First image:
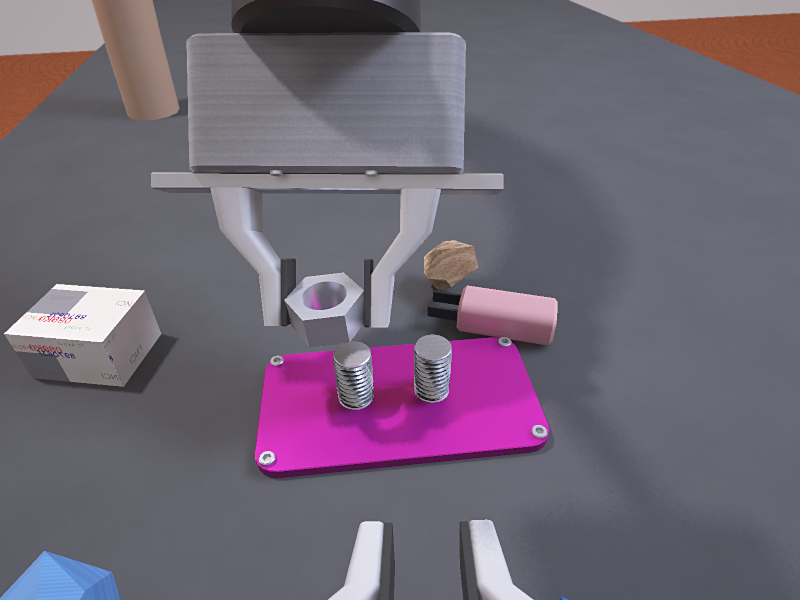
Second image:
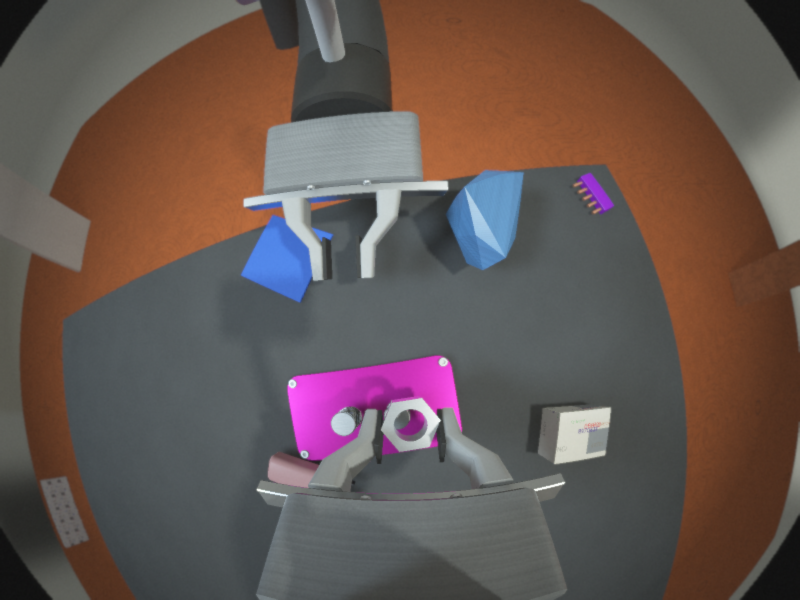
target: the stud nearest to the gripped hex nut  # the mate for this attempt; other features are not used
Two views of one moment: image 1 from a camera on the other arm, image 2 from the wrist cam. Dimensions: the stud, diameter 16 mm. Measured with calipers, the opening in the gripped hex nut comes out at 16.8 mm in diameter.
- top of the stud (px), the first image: (352, 353)
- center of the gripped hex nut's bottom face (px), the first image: (330, 322)
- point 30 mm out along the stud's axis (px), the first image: (346, 295)
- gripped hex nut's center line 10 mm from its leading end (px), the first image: (325, 302)
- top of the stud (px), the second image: (396, 417)
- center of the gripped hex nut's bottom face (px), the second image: (408, 420)
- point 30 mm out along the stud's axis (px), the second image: (394, 428)
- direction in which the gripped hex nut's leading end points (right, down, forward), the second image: [-0.02, 0.25, 0.97]
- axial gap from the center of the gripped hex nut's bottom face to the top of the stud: 17.6 mm
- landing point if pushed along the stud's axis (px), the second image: (408, 415)
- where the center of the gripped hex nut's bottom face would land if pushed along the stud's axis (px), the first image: (334, 355)

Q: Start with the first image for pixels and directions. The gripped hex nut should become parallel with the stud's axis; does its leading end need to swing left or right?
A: left

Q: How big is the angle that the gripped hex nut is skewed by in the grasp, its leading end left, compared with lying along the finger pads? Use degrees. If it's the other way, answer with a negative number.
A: -3.7

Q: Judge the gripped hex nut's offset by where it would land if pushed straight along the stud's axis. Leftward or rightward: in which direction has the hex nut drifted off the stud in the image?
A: Leftward

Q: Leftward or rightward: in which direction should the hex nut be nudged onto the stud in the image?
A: Rightward
